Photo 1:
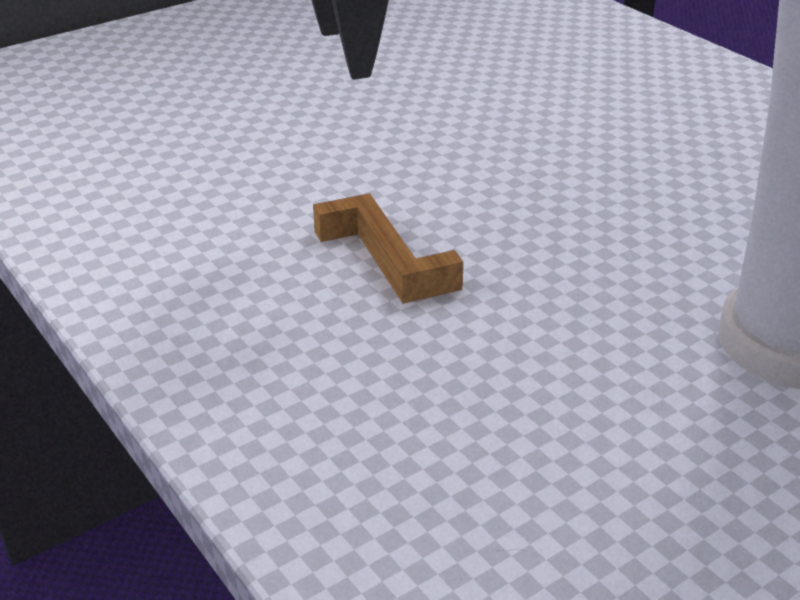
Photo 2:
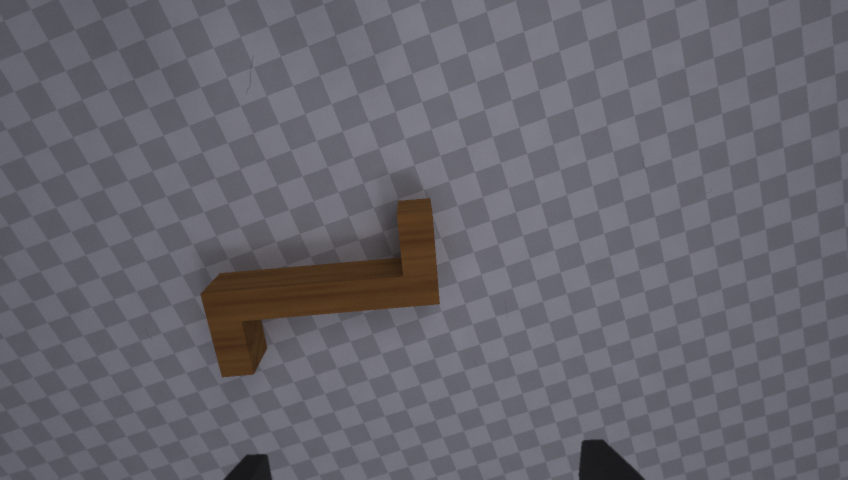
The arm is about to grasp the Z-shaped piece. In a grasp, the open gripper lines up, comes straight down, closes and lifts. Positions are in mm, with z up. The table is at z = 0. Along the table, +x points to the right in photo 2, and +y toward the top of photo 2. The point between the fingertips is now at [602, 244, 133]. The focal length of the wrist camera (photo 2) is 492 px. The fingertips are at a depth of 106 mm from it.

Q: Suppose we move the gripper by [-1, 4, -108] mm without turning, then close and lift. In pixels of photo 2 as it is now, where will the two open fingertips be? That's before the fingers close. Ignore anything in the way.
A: [335, 264] and [494, 258]

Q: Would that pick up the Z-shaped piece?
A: No.

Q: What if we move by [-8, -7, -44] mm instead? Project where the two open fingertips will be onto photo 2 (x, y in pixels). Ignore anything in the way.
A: [284, 378] and [504, 368]

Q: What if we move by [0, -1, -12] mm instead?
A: [284, 438] and [563, 426]

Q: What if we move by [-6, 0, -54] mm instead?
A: [296, 341] and [506, 332]

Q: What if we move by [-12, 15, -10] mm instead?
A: [220, 385] and [518, 373]
